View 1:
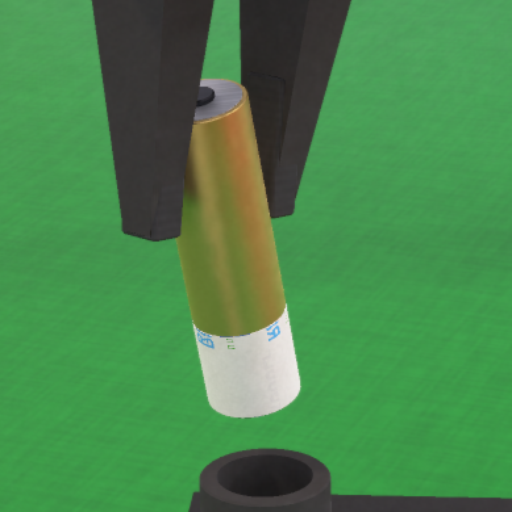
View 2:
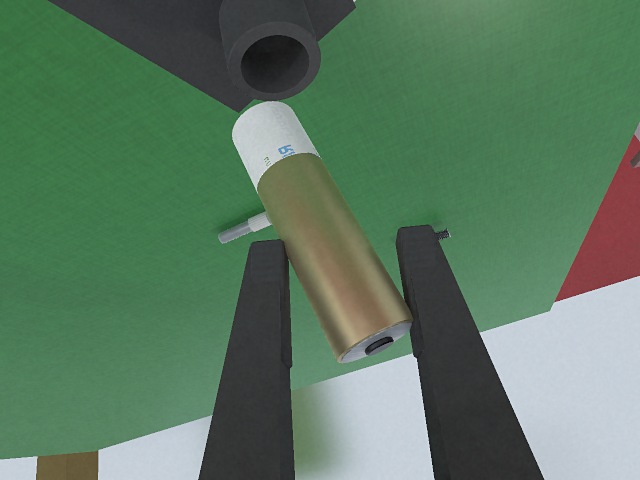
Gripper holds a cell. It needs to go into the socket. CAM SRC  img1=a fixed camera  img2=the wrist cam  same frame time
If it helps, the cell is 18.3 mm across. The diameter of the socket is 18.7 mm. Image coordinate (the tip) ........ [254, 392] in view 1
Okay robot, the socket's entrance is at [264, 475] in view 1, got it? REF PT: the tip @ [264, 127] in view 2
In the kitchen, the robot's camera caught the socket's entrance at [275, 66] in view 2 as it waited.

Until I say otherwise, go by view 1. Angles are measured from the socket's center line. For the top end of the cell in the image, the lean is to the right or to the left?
left
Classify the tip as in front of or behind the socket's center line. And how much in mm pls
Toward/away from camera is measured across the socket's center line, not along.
behind, 10.5 mm
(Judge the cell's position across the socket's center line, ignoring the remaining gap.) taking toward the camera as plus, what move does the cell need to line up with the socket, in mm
+10.5 mm
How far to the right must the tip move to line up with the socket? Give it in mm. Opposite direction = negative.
1.5
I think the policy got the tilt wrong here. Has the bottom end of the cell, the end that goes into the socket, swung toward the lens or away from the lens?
away
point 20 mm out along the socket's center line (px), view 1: [261, 381]
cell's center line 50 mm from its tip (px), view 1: [211, 170]
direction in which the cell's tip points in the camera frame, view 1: [0.19, 0.86, 0.47]
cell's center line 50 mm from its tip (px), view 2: [345, 282]
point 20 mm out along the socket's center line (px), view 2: [289, 121]
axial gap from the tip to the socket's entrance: 12.9 mm
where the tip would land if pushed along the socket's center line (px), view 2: [256, 94]
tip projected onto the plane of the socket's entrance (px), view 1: [256, 452]
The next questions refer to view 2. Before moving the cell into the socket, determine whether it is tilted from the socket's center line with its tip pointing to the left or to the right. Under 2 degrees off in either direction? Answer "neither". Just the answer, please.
left
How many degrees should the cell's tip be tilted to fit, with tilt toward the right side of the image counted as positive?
11.8°
